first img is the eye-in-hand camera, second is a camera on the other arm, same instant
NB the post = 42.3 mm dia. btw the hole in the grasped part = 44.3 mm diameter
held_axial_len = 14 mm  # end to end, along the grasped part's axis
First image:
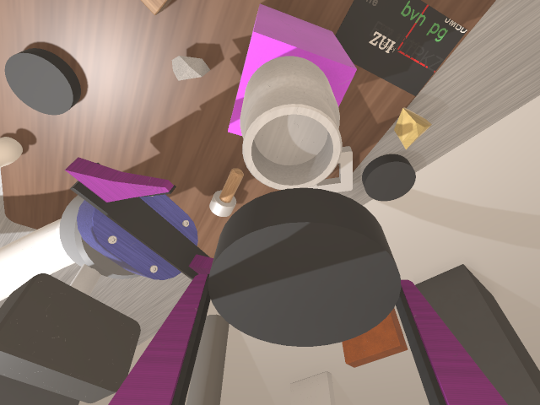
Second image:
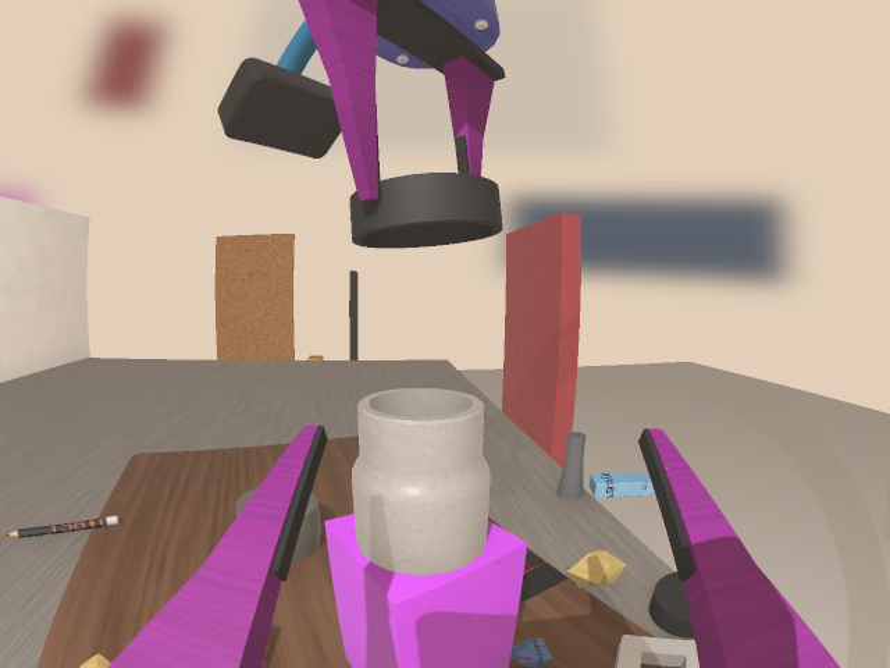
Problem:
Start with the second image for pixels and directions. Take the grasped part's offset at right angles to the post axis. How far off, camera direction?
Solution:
1.2 mm too close to the camera.
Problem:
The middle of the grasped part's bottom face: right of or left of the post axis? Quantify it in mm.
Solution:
Right, 1.6 mm
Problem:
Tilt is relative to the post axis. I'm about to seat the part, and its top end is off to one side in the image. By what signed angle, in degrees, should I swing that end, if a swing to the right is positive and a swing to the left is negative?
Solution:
6°
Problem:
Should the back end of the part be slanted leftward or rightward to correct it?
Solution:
It should be slanted rightward.
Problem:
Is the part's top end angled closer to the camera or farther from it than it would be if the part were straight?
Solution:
It's angled farther from the camera.
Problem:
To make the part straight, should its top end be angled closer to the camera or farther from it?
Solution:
It should be angled closer to the camera.
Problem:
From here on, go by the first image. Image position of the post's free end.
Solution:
(292, 153)
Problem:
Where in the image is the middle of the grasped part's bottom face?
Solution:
(300, 256)
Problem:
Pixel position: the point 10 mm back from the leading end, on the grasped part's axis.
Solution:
(301, 284)
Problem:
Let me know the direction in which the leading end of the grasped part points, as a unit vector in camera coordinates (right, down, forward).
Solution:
[0.05, -0.58, 0.81]
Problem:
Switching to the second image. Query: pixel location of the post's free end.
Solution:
(420, 402)
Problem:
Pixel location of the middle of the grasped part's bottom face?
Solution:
(427, 236)
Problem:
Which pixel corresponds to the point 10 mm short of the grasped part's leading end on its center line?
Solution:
(425, 206)
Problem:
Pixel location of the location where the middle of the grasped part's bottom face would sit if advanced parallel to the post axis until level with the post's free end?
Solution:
(425, 403)
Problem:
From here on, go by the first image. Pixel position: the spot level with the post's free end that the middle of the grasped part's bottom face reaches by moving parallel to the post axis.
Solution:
(292, 157)
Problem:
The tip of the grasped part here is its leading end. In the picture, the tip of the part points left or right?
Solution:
right
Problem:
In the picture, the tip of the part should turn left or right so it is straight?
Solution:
left
